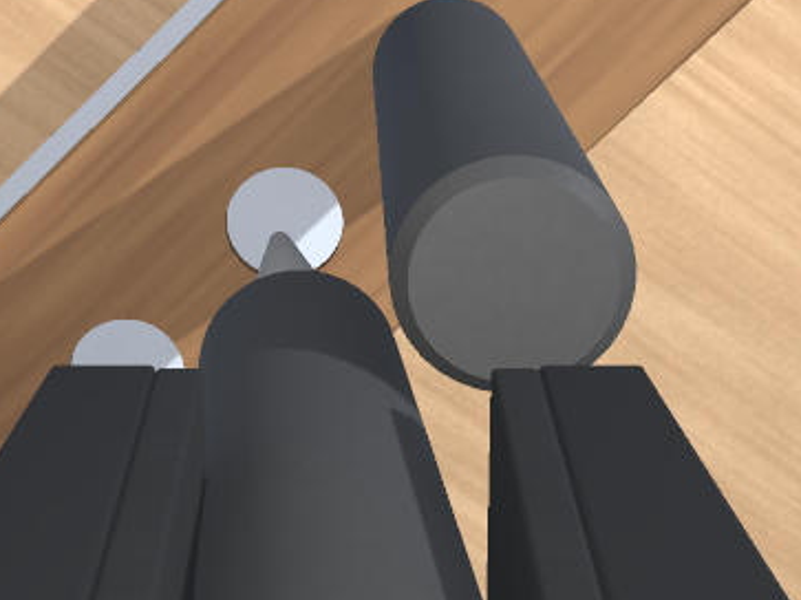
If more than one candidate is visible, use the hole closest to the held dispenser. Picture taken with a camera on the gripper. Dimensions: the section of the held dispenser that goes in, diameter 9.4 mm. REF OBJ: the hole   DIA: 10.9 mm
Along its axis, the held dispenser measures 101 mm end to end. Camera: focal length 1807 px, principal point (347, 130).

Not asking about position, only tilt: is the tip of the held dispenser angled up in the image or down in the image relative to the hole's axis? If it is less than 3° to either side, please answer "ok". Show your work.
Tip at (279, 241)
50 mm back along its center line: (311, 445)
If it were straight, that would be at (249, 464)
The difference has a component of 17.5 px up in the image
At about 15.71 px/mm, that's 17.5 / 15.71 = 1.1 mm
Its back end leans asin(1.1 / 50) = 1° that way, so its tip points down in the image
=> ok
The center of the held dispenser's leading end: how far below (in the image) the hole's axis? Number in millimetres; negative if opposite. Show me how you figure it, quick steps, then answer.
Tip at (279, 241), hole at (284, 224)
Gap along the axis ≈ 9.6 mm
Pushed straight in, it lands at (283, 214)
Its miss has a component of 10.5 px up in the image
Scale that way ≈ 10.49 px/mm
Offset = 10.5 / 10.49 = 1.0 mm
=> -1.0
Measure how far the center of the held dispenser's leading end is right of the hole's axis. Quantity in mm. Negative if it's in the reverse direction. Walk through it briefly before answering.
Tip at (279, 241), hole at (284, 224)
Gap along the axis ≈ 9.6 mm
Pushed straight in, it lands at (283, 214)
Its miss has a component of 0.7 px left
Scale that way ≈ 10.84 px/mm
Offset = 0.7 / 10.84 = 0.1 mm
=> -0.1
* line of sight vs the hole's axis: 15°
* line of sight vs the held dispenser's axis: 14°
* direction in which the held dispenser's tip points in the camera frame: [-0.07, -0.18, 0.98]
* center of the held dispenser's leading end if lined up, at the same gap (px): (280, 252)
